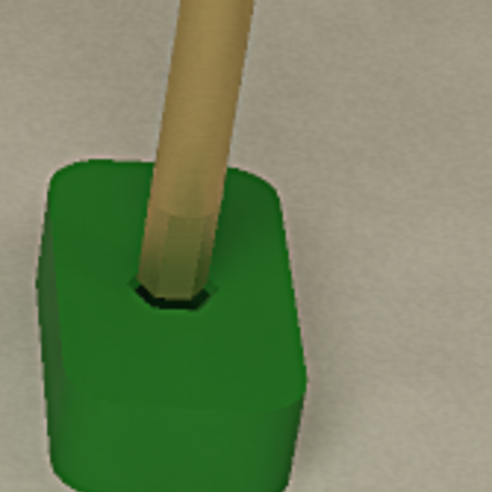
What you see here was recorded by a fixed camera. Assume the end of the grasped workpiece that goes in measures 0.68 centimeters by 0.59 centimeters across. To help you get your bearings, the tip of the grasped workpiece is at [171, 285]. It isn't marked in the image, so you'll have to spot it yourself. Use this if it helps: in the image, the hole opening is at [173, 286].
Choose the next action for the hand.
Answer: It's lined up and straight, so slide it straight in.
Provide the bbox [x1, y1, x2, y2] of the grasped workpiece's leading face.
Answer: [142, 269, 199, 300]
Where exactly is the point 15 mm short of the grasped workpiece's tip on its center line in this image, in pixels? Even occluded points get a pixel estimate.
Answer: [192, 153]
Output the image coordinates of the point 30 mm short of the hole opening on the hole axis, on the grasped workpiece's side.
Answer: [216, 16]
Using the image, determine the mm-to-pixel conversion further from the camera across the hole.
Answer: 5.7
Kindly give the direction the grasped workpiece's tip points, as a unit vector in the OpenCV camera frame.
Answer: [-0.04, 0.73, 0.68]
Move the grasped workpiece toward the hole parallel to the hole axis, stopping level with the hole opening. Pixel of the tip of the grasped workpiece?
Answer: [171, 286]
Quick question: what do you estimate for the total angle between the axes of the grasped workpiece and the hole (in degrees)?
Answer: 0
